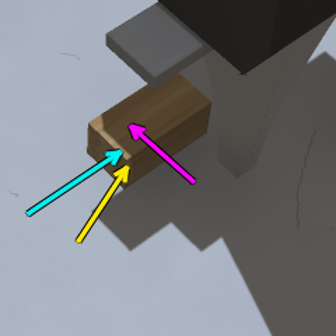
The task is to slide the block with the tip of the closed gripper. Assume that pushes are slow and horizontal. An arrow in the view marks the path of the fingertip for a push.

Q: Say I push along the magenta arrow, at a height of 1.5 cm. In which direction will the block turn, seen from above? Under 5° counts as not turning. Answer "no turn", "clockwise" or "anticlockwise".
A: clockwise
